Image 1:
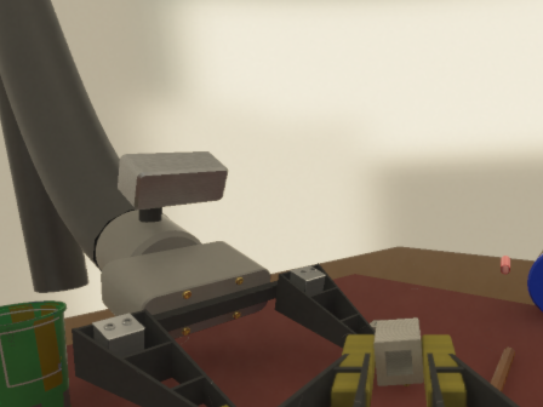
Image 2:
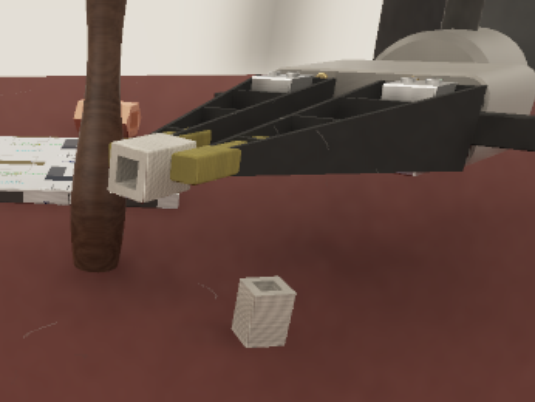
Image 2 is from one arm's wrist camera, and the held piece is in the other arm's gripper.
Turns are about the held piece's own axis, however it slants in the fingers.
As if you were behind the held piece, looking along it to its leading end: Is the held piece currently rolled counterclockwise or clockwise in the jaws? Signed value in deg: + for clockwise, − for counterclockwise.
-4

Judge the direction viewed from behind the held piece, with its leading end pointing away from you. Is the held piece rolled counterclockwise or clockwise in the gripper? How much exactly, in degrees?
Counterclockwise, 4 deg
